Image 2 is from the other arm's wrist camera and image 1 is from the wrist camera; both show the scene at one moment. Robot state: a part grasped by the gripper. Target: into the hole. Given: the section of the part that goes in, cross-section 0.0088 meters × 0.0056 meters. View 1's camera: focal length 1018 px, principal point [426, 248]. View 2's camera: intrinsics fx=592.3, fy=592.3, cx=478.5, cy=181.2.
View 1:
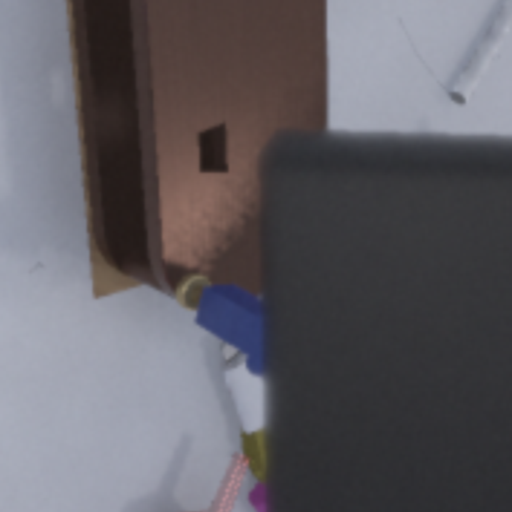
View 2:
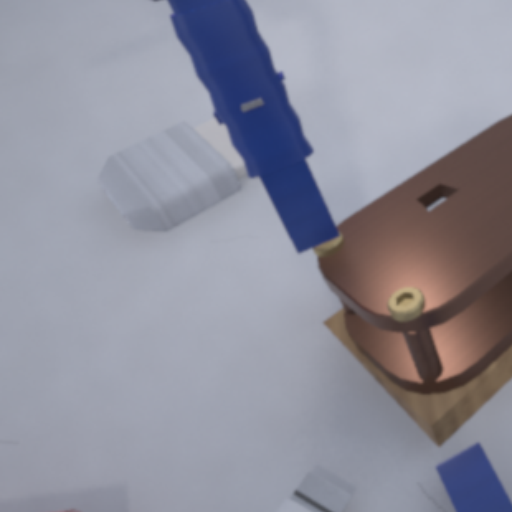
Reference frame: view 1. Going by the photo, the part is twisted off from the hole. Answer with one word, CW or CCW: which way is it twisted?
CW
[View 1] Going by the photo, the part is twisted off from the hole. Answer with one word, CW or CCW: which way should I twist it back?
CCW
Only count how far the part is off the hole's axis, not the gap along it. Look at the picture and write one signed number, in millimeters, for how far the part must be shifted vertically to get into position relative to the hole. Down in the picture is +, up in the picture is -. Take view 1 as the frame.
-25.4 mm
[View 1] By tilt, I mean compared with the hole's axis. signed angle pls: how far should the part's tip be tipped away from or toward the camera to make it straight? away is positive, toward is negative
-5.6°
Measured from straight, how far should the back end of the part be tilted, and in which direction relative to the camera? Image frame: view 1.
5.6°, away from the camera
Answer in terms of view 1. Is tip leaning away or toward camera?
away
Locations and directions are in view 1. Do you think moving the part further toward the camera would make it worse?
No
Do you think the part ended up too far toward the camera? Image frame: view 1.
No
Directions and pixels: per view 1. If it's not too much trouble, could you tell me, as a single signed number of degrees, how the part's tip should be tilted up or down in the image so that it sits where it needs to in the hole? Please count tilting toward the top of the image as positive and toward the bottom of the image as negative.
-2.7°
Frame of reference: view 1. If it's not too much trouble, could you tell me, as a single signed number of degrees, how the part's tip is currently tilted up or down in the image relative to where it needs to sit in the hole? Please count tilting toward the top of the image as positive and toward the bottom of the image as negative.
+2.7°
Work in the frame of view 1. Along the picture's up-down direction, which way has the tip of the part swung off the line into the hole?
Upward
